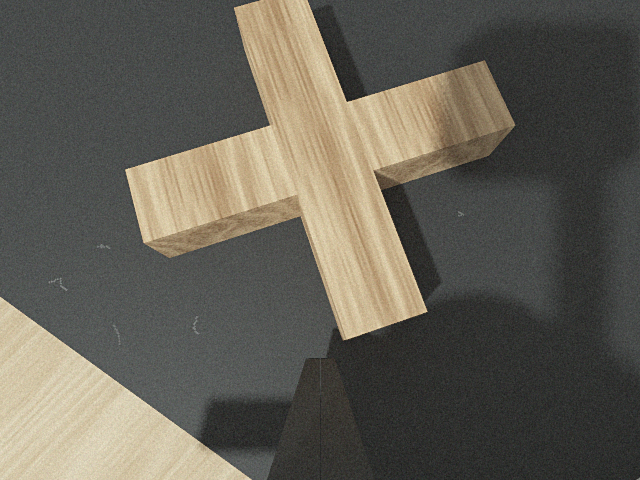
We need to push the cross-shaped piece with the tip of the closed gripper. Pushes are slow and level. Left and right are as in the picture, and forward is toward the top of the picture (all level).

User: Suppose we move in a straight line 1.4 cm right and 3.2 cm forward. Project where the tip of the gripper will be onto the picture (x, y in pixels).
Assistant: (370, 248)

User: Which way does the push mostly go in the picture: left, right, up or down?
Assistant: up

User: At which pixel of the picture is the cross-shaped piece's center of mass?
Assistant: (322, 162)

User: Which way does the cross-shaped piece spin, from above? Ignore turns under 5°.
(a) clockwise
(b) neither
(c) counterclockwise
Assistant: c

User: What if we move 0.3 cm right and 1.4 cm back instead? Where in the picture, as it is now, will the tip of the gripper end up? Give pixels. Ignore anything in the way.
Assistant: (330, 426)

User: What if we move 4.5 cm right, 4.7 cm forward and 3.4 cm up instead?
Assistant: (532, 143)

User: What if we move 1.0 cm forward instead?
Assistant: (320, 327)

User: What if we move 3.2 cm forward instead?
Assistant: (320, 248)
